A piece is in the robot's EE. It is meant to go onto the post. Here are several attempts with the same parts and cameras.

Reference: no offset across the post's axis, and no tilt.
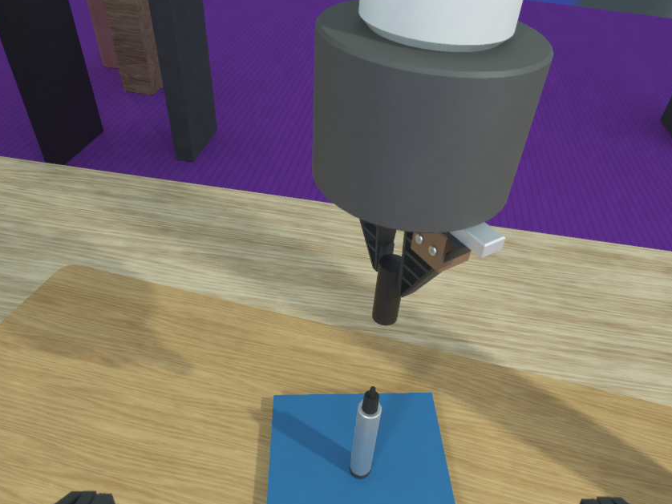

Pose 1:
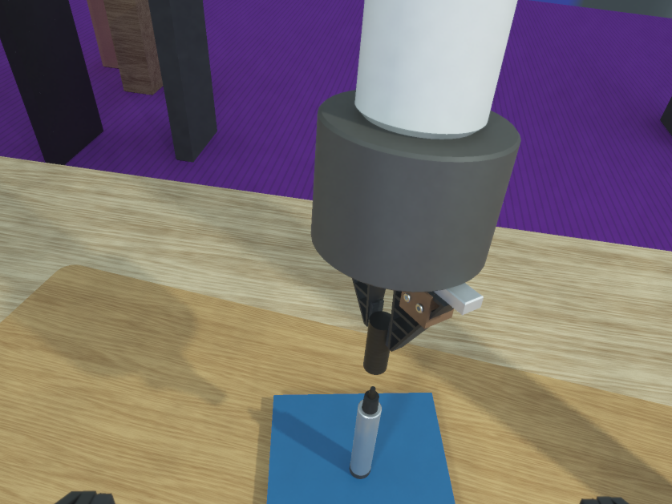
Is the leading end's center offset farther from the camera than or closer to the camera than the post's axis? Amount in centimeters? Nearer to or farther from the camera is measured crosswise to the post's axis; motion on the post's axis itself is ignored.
closer, 0.46 cm
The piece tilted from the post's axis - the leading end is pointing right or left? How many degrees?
0.0°
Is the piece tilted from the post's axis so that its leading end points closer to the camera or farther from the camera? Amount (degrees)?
0.0°
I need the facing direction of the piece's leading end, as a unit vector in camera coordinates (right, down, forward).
[-0.09, 0.75, 0.66]
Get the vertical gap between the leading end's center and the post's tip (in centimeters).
2.60 cm

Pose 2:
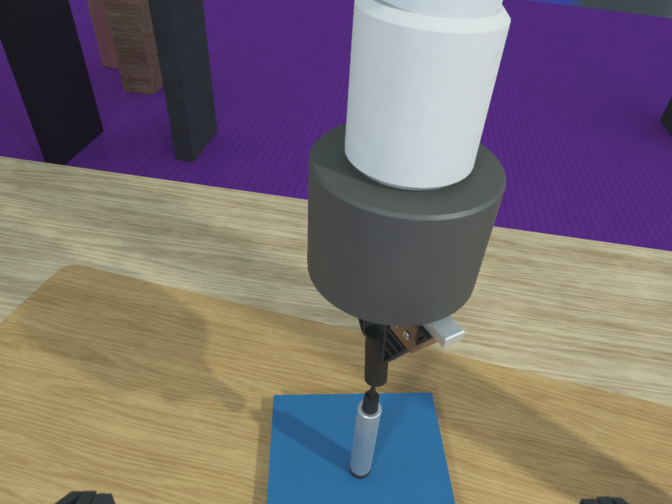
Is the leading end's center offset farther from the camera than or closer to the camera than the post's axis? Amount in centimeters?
closer, 0.13 cm
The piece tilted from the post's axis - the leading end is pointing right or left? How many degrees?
right, 5.2°
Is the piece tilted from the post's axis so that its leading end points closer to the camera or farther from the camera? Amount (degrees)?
closer, 6.0°
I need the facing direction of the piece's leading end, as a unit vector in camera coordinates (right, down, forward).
[-0.01, 0.82, 0.57]
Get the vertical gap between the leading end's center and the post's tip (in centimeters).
1.07 cm

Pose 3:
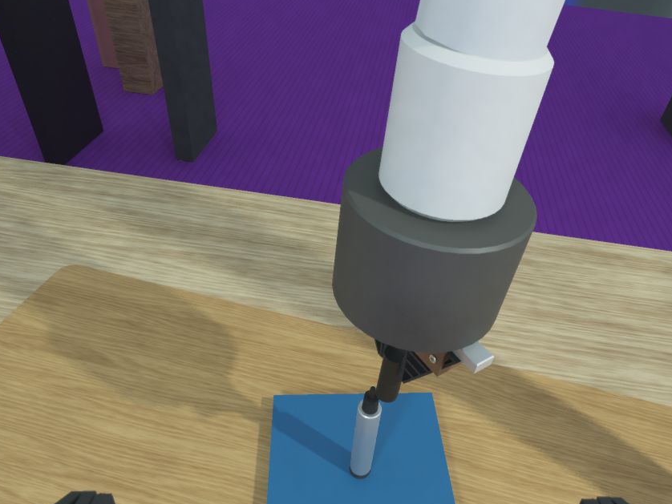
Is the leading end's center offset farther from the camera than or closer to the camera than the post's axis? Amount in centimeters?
closer, 0.32 cm
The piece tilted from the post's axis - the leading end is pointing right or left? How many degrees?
left, 2.0°
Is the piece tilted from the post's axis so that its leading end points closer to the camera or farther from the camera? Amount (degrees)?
closer, 0.7°
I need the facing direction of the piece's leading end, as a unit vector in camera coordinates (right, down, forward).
[-0.12, 0.75, 0.65]
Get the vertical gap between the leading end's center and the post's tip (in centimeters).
0.21 cm

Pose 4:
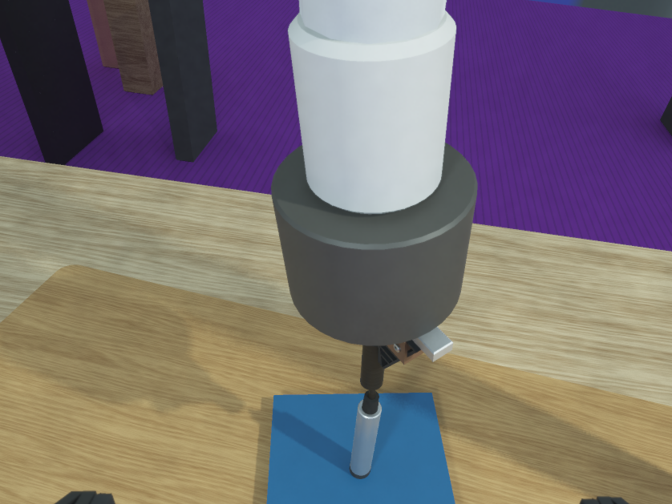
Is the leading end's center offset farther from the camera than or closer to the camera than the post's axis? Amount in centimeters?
closer, 0.26 cm
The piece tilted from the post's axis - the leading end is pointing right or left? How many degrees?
right, 2.4°
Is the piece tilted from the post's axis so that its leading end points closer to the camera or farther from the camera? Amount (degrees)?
closer, 2.7°
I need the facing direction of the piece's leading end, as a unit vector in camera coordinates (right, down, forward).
[-0.05, 0.78, 0.62]
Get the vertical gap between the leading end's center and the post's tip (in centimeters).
0.93 cm

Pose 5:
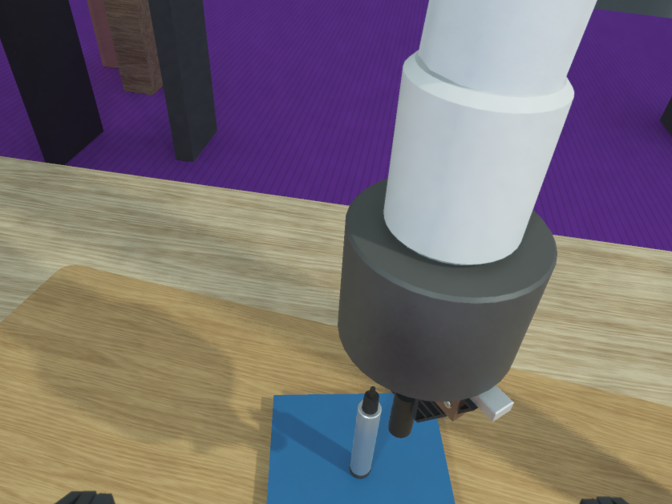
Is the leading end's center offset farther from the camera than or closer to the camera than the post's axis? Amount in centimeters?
closer, 2.12 cm
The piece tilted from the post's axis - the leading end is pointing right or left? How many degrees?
right, 0.2°
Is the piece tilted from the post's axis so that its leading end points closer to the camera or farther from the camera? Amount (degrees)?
farther, 2.8°
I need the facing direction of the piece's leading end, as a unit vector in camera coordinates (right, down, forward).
[-0.08, 0.72, 0.69]
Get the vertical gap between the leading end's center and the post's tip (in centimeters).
0.04 cm

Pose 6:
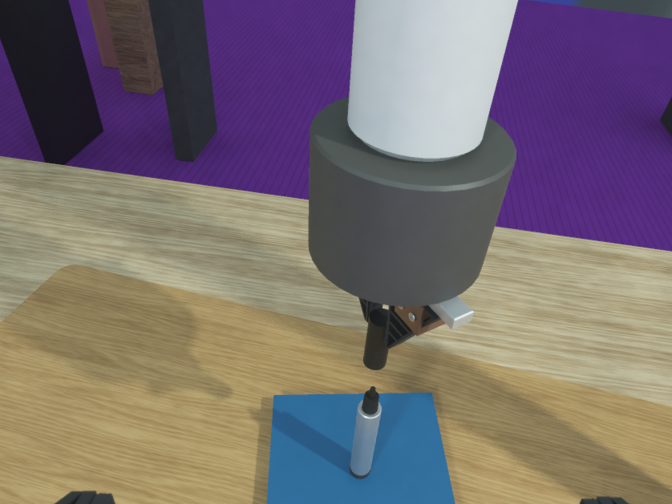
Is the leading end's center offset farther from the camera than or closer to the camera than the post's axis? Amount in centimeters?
farther, 0.12 cm
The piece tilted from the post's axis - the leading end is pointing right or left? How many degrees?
left, 0.3°
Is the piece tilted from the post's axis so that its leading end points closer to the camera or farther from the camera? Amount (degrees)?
farther, 0.6°
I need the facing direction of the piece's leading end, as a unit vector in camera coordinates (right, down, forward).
[-0.09, 0.74, 0.66]
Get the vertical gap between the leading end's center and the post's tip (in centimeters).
2.24 cm

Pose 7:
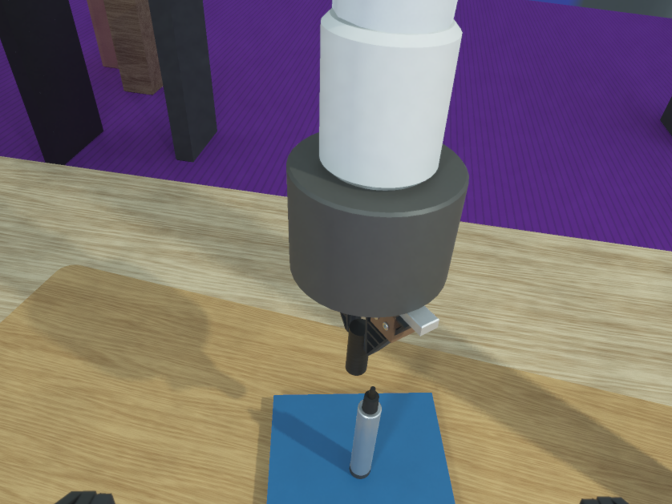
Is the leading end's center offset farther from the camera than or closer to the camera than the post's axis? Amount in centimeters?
farther, 1.26 cm
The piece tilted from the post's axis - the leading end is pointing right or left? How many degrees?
0.0°
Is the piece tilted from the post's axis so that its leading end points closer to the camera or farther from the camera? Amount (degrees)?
0.0°
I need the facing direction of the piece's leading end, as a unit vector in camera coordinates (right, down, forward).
[-0.09, 0.75, 0.66]
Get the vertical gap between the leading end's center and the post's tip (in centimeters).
0.04 cm
